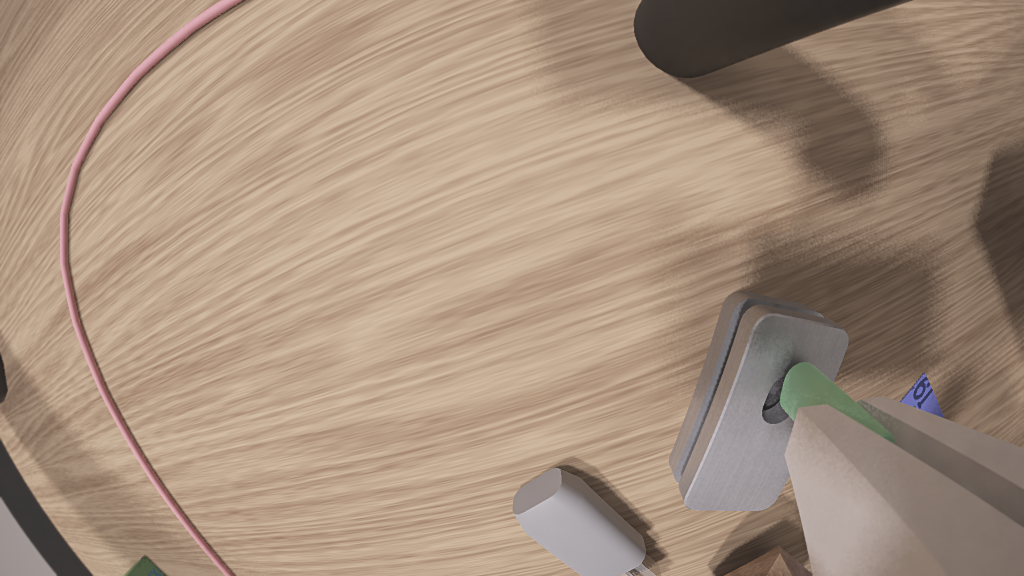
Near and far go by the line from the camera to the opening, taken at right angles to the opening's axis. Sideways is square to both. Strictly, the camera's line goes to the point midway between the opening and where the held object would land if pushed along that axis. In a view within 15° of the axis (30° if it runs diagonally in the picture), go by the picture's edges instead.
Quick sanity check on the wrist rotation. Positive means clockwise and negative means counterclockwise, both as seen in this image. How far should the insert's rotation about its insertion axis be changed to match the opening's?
10°

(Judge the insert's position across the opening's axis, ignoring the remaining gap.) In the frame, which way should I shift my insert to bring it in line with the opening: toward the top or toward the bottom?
bottom
